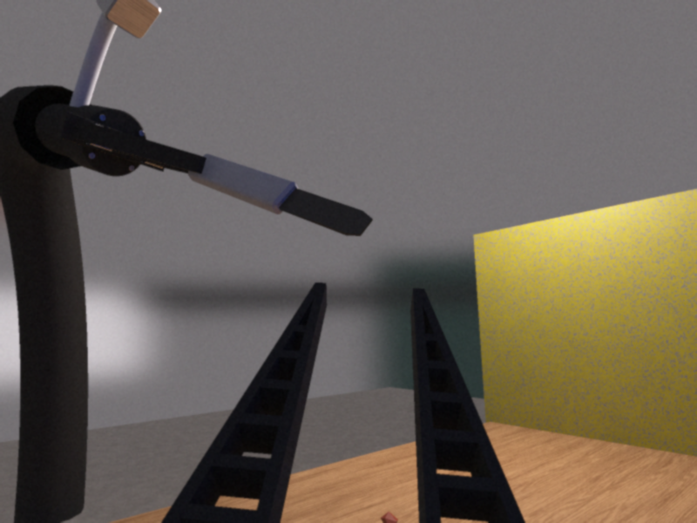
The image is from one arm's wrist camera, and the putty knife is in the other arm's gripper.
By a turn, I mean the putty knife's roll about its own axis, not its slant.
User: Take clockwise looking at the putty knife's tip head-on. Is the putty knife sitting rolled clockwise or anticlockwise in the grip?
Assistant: Clockwise
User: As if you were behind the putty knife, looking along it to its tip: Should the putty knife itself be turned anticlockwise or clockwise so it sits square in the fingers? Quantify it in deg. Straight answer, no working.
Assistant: 31 deg clockwise
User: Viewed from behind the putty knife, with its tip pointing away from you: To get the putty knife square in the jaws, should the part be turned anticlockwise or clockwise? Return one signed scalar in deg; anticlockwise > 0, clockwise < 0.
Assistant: -31
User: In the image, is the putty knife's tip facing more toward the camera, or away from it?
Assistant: Toward
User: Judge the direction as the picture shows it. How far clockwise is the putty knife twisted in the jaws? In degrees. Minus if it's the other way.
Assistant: +31
